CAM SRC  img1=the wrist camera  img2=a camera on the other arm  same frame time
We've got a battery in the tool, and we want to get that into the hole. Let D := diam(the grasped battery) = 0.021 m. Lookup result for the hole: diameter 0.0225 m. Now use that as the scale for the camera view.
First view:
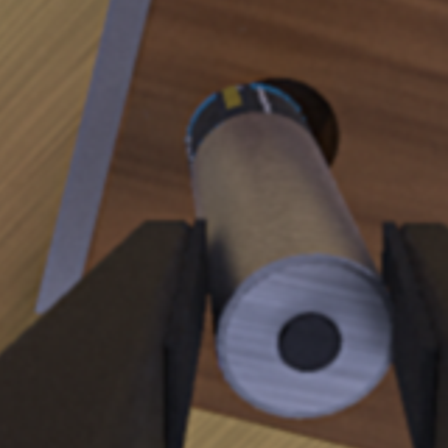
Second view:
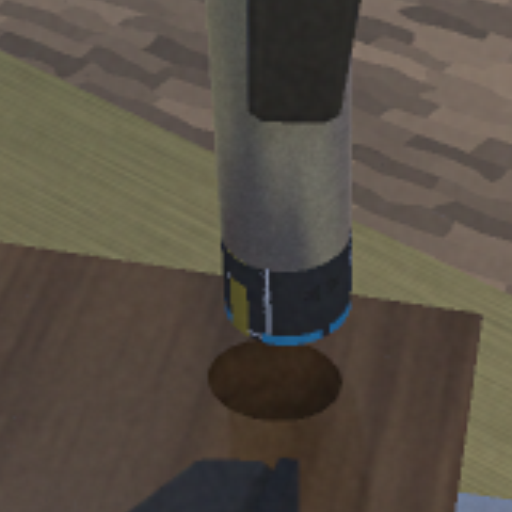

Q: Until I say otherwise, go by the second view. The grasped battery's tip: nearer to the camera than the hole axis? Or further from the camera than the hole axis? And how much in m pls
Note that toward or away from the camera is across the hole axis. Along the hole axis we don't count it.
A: Further, 0.0056 m
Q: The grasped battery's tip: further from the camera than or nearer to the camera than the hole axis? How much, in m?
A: Further, 0.0056 m
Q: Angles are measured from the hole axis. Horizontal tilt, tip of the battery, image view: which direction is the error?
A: Right
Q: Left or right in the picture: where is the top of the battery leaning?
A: Left
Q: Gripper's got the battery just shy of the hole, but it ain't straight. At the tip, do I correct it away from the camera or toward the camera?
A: Toward
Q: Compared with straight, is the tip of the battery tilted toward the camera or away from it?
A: The tip is tilted 7.9° away from the camera.
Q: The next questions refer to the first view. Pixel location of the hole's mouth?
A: (278, 137)
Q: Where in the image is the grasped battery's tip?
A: (247, 141)
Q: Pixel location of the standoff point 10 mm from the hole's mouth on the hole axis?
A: (278, 150)
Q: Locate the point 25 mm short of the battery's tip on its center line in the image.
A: (263, 194)
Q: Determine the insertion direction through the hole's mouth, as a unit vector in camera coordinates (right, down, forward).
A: [0.01, -0.22, 0.97]
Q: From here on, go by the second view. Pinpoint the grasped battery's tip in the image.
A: (288, 302)
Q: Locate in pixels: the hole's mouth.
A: (275, 378)
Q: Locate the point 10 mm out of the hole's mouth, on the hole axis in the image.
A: (278, 331)
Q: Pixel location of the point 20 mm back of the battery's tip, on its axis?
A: (285, 212)
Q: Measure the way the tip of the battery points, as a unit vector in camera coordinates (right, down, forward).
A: [-0.06, 0.72, 0.69]
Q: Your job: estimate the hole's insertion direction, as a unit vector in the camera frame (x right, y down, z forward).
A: [-0.13, 0.80, 0.58]
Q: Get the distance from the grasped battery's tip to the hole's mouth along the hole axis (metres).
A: 0.0119 m
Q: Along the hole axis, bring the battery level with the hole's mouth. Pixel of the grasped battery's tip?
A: (284, 359)
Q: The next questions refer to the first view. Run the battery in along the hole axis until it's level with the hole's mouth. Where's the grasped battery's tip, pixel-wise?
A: (249, 126)
